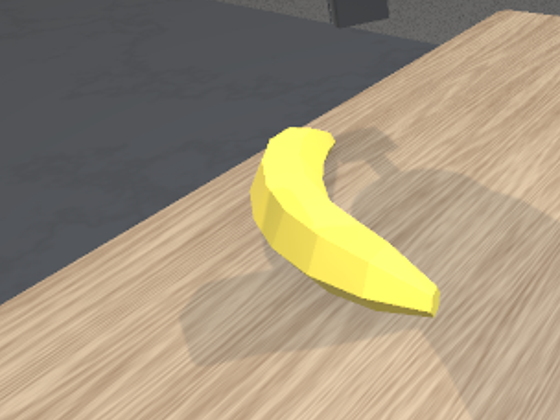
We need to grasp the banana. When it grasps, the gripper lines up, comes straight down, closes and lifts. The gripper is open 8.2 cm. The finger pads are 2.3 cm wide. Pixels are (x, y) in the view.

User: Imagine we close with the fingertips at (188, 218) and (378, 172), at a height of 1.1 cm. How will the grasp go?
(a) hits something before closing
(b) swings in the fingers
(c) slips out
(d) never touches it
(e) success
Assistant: e
